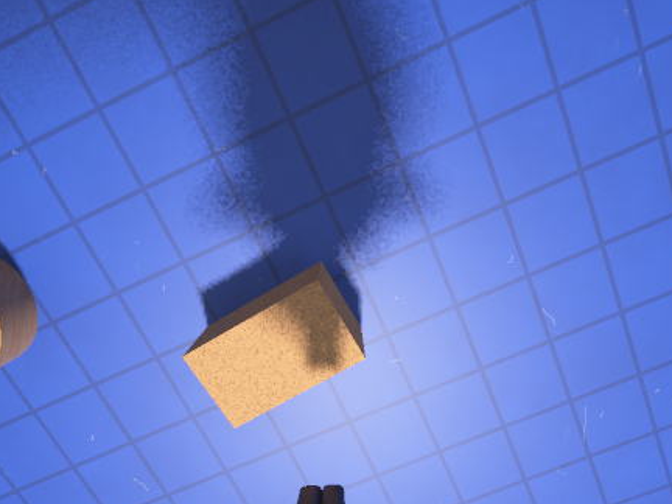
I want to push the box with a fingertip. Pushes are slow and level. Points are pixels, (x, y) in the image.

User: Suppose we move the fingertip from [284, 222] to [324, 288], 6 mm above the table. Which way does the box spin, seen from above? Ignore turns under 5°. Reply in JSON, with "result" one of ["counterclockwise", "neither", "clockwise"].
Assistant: {"result": "clockwise"}

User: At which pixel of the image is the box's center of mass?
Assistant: [279, 341]

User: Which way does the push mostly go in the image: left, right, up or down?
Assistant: down
